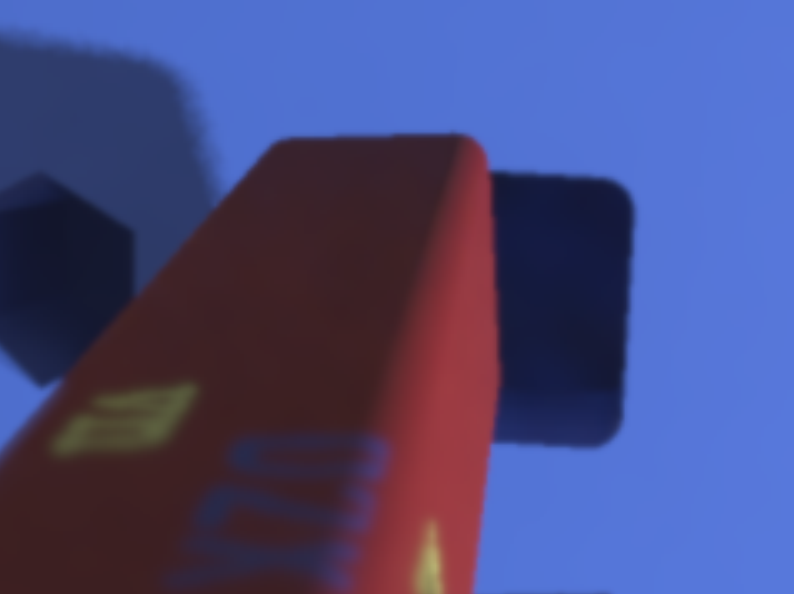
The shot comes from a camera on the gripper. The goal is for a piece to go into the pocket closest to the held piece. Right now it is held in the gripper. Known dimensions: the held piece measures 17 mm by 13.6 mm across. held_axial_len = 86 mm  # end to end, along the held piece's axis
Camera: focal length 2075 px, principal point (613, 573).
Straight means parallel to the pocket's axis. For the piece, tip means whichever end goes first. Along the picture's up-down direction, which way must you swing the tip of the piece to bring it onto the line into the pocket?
Downward

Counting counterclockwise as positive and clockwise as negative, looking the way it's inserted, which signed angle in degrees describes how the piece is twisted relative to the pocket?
4.7°

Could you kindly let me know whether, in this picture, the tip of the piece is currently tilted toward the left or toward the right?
The tip is tilted toward the left.

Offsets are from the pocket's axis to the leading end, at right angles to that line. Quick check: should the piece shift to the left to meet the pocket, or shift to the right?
It should shift to the right.

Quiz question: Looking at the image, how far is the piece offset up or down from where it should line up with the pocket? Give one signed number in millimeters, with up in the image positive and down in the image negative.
+3 mm

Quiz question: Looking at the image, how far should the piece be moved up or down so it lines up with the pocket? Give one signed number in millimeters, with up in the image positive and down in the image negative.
-3 mm
